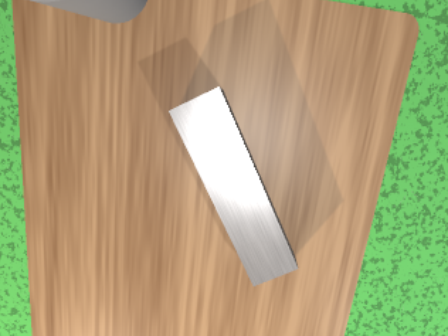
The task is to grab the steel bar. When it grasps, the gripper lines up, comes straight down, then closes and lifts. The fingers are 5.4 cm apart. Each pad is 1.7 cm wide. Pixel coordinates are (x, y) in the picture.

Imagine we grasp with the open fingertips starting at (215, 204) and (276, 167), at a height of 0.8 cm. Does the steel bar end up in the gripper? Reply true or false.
true
